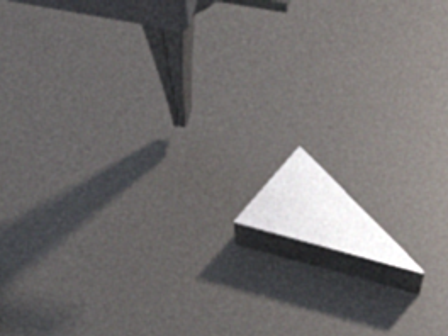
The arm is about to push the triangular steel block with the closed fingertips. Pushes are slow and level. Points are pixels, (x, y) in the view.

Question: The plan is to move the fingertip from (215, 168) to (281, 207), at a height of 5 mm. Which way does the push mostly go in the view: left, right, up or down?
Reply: right

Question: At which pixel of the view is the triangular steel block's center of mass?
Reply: (317, 223)

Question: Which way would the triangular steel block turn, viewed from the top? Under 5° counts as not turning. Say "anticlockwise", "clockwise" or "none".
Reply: none
